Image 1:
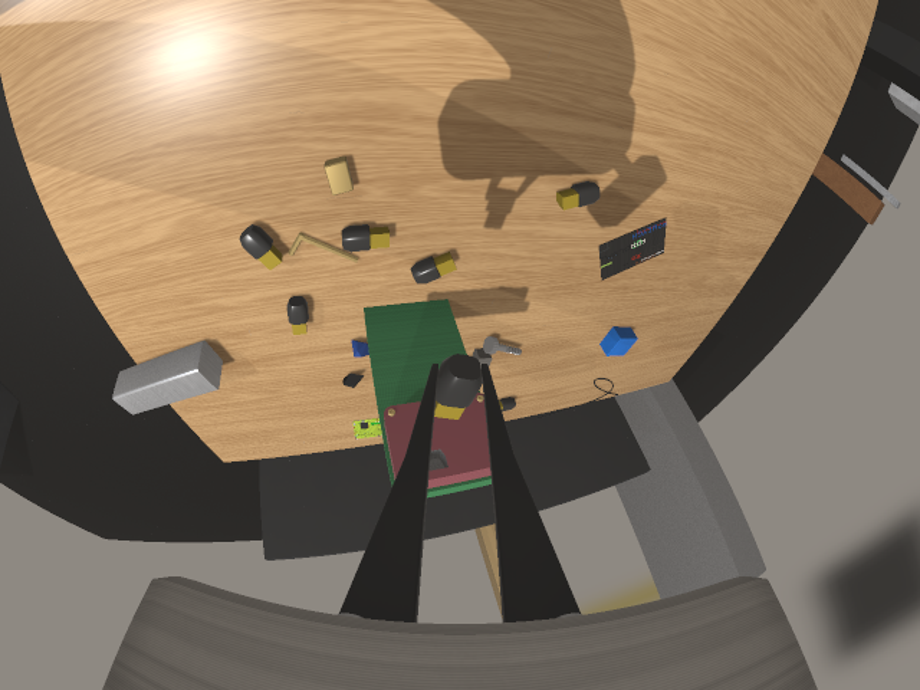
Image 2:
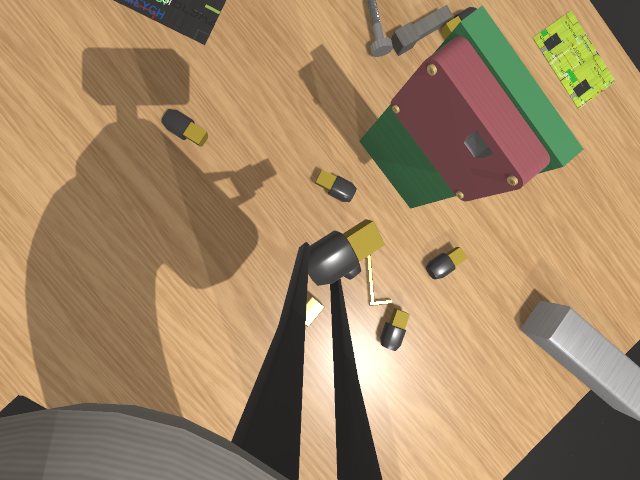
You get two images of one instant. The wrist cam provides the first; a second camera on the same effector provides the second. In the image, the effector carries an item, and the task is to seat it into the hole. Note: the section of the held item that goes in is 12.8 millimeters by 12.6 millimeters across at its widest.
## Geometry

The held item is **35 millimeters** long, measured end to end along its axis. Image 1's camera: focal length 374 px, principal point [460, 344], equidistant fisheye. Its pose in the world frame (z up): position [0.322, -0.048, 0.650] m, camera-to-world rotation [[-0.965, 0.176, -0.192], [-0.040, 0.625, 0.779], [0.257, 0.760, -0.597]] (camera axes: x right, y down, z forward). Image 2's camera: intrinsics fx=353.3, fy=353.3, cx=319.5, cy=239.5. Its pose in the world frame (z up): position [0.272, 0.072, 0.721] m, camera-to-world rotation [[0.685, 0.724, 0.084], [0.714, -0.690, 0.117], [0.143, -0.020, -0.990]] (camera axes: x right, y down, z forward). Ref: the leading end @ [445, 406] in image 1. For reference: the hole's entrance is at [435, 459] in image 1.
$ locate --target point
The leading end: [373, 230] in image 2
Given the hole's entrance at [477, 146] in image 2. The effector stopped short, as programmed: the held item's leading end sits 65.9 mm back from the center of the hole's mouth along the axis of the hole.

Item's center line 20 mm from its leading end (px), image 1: [455, 385]
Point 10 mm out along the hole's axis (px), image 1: [437, 453]
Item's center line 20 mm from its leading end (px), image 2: [337, 253]
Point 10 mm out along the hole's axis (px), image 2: [462, 158]
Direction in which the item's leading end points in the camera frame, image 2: [0.83, -0.52, 0.19]
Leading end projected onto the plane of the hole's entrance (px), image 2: [475, 146]
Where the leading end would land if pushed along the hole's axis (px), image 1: [435, 458]
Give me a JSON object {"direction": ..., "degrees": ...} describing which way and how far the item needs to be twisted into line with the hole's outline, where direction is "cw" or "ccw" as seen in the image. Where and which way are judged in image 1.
{"direction": "ccw", "degrees": 15.1}
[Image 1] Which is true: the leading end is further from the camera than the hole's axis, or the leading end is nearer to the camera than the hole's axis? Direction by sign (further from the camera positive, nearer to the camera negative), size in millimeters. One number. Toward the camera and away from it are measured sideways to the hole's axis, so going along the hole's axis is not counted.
+0.8
